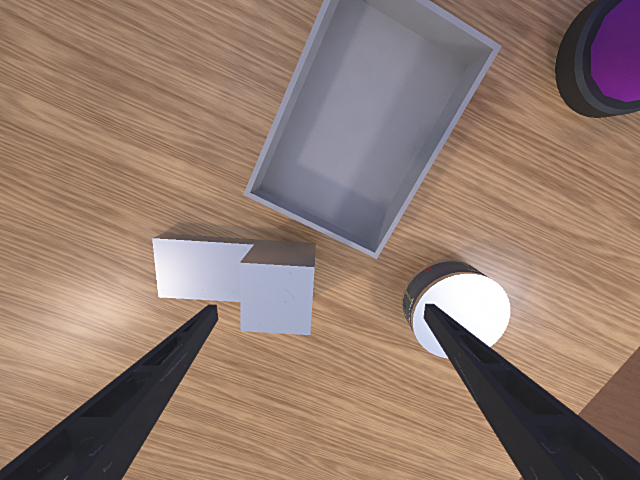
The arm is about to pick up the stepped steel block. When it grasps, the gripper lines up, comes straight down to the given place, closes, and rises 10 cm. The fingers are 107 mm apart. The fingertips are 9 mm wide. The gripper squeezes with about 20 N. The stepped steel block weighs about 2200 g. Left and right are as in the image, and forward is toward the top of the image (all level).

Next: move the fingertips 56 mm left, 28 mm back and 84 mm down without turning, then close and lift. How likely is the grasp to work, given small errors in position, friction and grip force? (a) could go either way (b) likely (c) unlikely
a

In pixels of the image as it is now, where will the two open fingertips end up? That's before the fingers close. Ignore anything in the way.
[191, 288] and [317, 287]

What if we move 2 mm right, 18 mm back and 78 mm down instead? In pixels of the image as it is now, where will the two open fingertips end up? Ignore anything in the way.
[257, 280] and [389, 279]

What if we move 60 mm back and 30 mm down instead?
[242, 366] and [398, 366]
